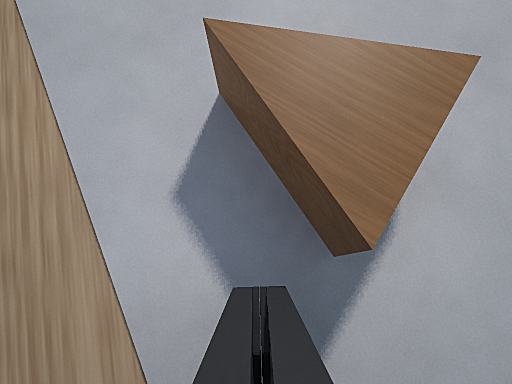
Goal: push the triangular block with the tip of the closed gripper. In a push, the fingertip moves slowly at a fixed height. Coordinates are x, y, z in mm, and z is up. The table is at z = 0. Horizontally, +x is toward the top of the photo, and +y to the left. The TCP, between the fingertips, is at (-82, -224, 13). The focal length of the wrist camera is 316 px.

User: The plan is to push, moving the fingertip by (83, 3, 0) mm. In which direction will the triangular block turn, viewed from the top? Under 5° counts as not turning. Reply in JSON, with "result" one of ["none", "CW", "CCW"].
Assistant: {"result": "CW"}
